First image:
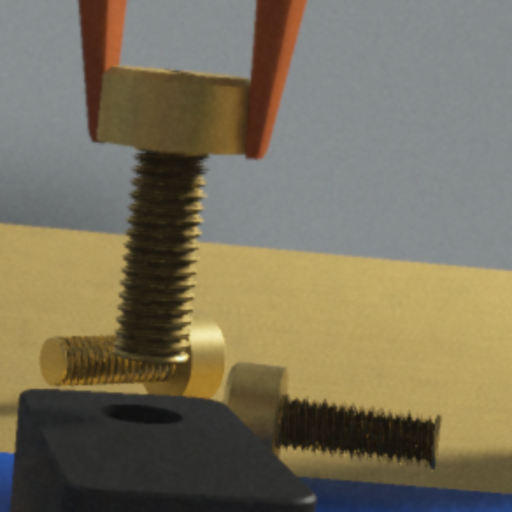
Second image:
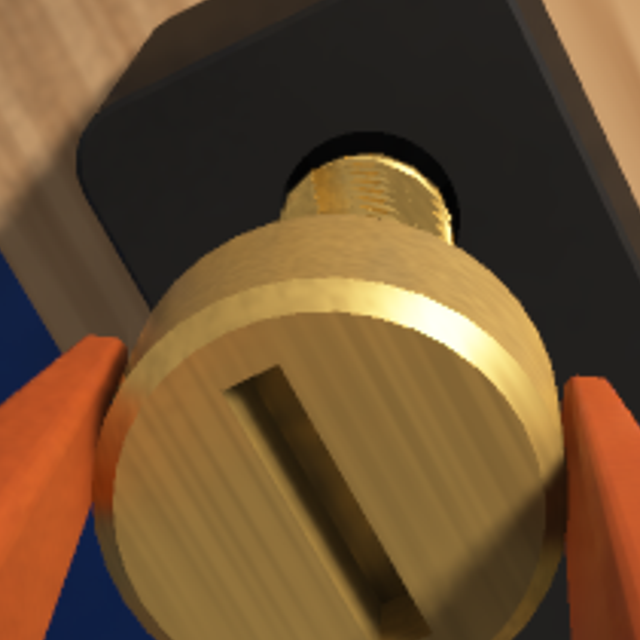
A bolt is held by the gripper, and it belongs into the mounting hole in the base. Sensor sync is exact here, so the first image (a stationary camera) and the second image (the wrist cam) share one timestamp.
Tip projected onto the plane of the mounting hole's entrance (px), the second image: (372, 199)
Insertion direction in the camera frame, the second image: [0.00, -0.38, 0.93]
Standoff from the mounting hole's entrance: 11.7 mm
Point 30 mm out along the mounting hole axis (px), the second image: (351, 330)
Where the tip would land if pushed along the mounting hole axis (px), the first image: (144, 412)
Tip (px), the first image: (150, 356)
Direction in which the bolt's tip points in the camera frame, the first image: [-0.09, 0.98, 0.16]
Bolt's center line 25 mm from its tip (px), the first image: (162, 235)
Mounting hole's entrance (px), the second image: (369, 219)
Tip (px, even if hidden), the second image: (365, 237)
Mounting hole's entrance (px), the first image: (141, 414)
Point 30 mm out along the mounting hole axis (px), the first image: (154, 268)
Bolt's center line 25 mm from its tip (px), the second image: (353, 334)
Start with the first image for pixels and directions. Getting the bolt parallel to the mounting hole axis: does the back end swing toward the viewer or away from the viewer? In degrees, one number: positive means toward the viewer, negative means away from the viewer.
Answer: 0
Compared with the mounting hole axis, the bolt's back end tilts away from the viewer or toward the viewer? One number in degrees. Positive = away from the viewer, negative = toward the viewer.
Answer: 0
